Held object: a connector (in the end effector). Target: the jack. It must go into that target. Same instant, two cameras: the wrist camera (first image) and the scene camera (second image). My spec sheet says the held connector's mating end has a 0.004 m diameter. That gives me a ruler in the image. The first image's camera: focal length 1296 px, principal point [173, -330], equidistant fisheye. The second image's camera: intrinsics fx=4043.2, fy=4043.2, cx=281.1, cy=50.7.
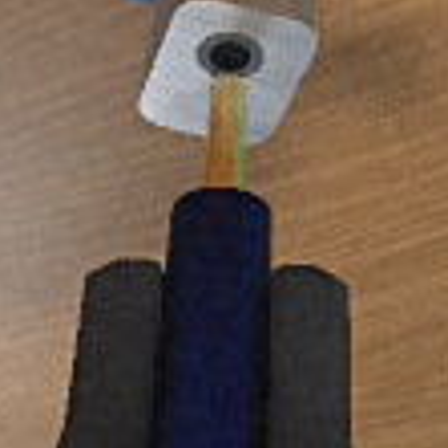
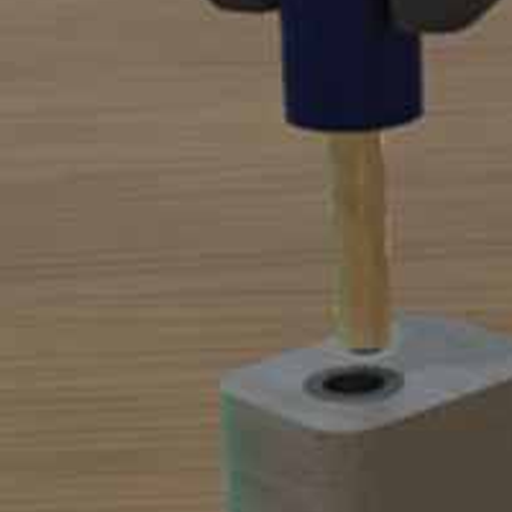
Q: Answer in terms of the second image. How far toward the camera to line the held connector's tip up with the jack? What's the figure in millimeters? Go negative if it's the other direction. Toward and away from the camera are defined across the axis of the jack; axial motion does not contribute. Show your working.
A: The second image: tip at [366, 348], jack at [354, 384]
The first image: tip at [229, 82], jack at [229, 56]
Let g be the gap along the axis, d the offset away from the second image's camera, and s the offset to the right in the second image
s ≈ 1.0 mm
In the second image it looks 2.6 mm out along the axis: 0.93 g + 0.36 d = 2.6
In the first image it looks 0.2 mm across the axis (right is positive): 0.59 d - 0.81 s = 0.2
Solving: g = 2.1 mm, d = 1.7 mm
Final answer: 1.7
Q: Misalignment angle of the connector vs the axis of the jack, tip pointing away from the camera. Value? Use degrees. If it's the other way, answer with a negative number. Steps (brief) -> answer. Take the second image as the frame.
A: Tip at [366, 348]
20 mm back along its center line: [353, 87]
If it were straight, that would be at [355, 89]
The difference has a component of 2.1 px away from the camera
At about 4.04 px/mm, that's 2.1 / 4.04 = 0.5 mm
Its tail end leans asin(0.5 / 20) = 1° that way, so its tip points toward the camera
Final answer: -1
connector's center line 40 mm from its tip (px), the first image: [209, 410]
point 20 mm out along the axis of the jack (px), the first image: [217, 201]
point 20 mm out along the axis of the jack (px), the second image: [343, 124]
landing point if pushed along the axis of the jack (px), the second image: [367, 375]
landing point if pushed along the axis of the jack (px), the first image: [230, 68]
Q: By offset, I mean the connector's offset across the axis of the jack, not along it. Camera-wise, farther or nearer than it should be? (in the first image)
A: Farther
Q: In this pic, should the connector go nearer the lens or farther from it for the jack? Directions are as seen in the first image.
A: Nearer
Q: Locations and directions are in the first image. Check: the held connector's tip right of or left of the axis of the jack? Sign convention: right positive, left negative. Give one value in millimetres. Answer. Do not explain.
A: 0.2
